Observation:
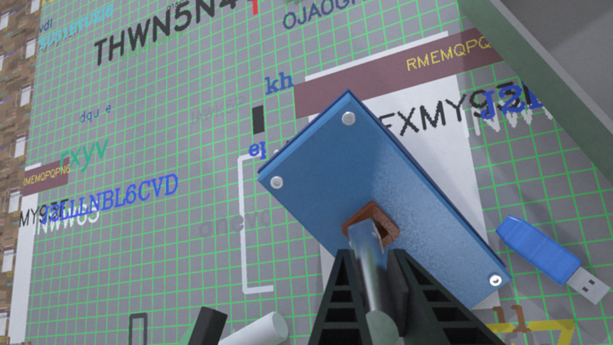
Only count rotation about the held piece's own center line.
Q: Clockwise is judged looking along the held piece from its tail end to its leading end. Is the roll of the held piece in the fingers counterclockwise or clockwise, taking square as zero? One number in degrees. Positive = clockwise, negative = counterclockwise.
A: -27

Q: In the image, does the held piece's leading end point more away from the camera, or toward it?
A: Away

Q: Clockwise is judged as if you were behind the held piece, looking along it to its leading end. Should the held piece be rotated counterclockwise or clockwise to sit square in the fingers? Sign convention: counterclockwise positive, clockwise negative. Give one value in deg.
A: -27
